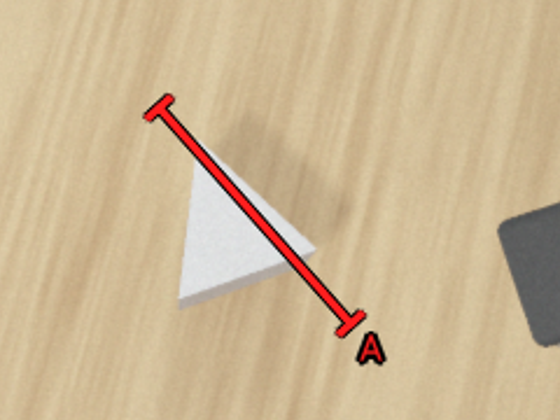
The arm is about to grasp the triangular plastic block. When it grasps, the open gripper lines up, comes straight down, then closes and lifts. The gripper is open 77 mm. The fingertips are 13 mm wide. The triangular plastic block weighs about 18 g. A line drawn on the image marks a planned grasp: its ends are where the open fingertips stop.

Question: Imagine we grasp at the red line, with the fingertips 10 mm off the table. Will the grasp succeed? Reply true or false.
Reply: true
